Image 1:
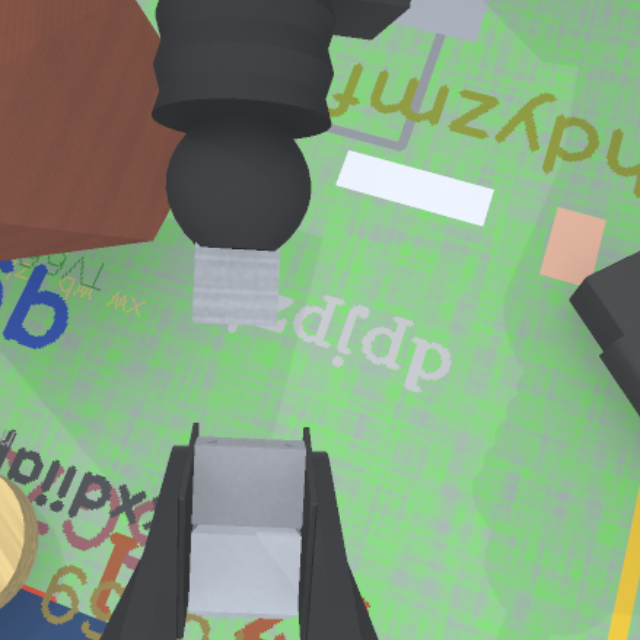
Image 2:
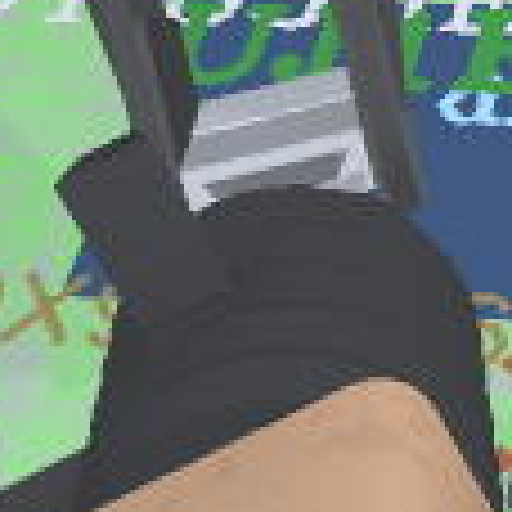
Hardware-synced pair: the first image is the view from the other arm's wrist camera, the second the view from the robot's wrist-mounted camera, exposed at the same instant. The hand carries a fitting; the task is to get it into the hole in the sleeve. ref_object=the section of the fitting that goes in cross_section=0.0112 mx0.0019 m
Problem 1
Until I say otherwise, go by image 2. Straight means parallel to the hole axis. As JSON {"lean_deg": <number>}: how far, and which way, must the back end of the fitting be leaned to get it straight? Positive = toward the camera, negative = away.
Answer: {"lean_deg": 4}
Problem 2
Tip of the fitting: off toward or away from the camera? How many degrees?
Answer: Toward, 4°
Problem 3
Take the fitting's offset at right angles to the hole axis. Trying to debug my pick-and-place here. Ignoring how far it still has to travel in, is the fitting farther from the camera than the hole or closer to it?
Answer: Closer
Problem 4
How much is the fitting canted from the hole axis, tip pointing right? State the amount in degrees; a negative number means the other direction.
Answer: -2
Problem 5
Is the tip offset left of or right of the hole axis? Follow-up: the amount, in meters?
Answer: Right, 0.0021 m
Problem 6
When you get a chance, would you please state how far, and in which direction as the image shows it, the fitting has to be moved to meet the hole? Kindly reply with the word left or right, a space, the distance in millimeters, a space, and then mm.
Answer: left 2.1 mm
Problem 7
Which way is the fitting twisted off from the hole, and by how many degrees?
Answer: Counterclockwise, 13°
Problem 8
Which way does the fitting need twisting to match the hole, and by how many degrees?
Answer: Clockwise, 13°
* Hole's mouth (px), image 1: (250, 442)
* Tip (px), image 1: (233, 324)
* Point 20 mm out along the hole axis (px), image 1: (257, 294)
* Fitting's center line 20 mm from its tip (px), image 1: (240, 170)
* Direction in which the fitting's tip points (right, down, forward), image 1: [-0.04, 1.00, 0.04]
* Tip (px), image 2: (301, 212)
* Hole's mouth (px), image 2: (277, 180)
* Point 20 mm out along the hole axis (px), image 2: (265, 257)
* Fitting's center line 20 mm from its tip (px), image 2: (297, 321)
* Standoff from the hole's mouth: 0.0160 m
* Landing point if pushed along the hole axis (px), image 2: (308, 154)
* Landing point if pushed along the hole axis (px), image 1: (228, 444)
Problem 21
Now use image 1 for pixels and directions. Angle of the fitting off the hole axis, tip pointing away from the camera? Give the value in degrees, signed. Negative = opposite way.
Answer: -4
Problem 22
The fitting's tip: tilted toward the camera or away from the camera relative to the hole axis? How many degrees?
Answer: Toward, 4°
